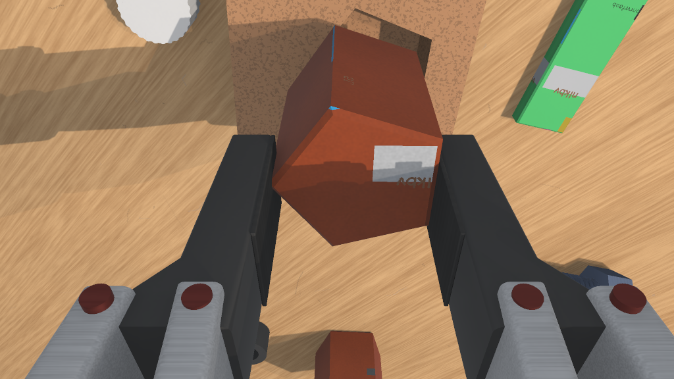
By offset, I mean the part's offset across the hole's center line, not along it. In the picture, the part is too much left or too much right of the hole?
Too much left

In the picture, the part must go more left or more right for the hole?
More right

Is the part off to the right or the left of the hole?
It's off to the left.

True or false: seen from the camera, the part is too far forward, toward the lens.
False

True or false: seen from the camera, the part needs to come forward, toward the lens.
True

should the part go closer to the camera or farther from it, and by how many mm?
closer to the camera, 1.1 mm

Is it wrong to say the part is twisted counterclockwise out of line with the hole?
No

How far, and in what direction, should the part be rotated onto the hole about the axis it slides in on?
3.6 degrees clockwise

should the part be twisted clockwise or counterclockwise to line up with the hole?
clockwise
